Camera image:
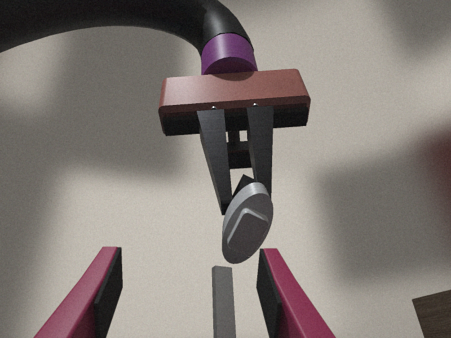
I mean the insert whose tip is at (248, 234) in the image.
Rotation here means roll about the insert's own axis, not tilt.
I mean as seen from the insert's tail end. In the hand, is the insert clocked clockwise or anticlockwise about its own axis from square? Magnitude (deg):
29.9 deg anticlockwise

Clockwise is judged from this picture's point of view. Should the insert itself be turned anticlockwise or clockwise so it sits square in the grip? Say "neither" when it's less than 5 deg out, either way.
anticlockwise

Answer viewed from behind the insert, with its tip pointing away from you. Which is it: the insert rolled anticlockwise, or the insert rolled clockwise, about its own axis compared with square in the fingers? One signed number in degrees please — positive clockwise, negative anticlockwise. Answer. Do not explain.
-29.9
